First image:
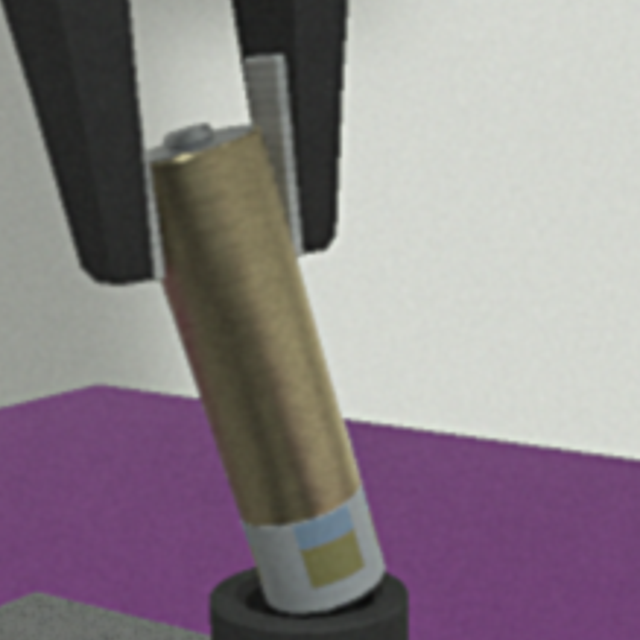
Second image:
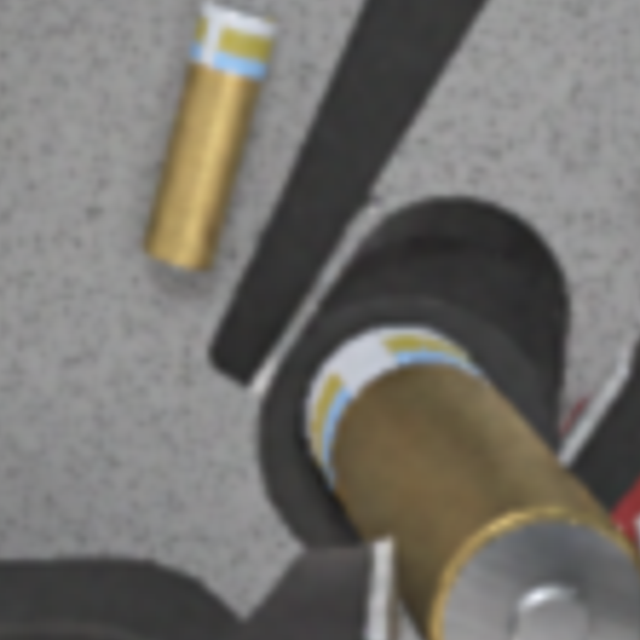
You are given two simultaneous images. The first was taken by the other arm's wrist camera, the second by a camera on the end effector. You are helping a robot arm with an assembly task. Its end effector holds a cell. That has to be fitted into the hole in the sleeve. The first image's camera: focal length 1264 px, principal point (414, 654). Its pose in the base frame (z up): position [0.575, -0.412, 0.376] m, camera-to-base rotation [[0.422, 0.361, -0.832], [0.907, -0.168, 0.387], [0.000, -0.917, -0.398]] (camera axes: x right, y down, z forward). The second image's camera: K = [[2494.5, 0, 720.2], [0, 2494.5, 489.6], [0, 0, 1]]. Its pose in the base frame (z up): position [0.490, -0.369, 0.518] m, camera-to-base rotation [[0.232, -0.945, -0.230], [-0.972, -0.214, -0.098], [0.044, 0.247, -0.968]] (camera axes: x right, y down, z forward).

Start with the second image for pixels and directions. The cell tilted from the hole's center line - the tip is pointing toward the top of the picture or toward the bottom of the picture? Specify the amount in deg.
up, 3 deg

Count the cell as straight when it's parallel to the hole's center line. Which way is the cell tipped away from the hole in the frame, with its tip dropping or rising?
rising

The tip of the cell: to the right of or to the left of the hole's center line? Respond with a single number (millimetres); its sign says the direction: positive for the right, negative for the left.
-0.5

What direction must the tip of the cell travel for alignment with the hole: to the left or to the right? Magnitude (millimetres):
right, 0.5 mm

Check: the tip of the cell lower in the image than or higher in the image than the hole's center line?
higher

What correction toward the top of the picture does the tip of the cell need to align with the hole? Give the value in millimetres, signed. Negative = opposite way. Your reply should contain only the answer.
-3.0

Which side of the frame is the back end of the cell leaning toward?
Right

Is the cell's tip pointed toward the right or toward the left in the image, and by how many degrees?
Toward the left, 15°
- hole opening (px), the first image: (309, 591)
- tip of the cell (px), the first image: (326, 583)
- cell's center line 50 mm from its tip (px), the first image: (190, 143)
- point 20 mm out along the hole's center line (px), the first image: (304, 426)
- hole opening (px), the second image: (406, 445)
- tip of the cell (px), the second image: (397, 414)
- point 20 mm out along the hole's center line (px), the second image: (383, 508)
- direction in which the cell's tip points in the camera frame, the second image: [-0.30, -0.28, 0.91]
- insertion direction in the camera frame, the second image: [-0.04, -0.25, 0.97]
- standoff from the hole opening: 1.8 mm
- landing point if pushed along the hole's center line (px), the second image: (399, 409)
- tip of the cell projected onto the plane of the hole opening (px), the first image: (326, 597)
